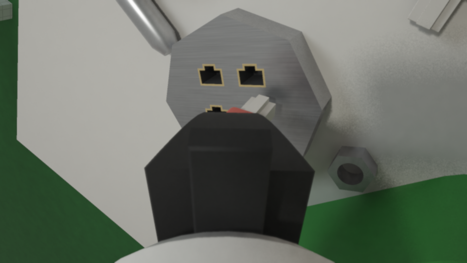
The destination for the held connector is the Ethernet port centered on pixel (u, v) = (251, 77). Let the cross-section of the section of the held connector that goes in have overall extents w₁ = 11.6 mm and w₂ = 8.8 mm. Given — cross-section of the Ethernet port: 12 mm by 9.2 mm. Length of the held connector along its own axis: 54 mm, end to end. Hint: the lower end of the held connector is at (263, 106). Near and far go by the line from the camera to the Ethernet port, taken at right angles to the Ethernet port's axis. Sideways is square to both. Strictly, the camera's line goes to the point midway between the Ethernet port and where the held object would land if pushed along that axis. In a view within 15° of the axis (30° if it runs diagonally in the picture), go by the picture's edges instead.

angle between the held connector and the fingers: 28 degrees
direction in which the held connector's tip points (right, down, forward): [0.47, -0.53, 0.70]
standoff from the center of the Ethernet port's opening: 7.0 mm
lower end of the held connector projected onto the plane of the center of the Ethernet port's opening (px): (269, 100)
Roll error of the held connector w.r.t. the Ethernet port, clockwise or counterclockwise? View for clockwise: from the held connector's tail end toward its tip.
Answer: clockwise
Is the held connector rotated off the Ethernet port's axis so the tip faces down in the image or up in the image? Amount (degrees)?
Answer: 4 degrees up
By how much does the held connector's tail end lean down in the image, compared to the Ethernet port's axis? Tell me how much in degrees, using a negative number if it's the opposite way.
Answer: 4
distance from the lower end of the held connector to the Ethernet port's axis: 13.3 mm
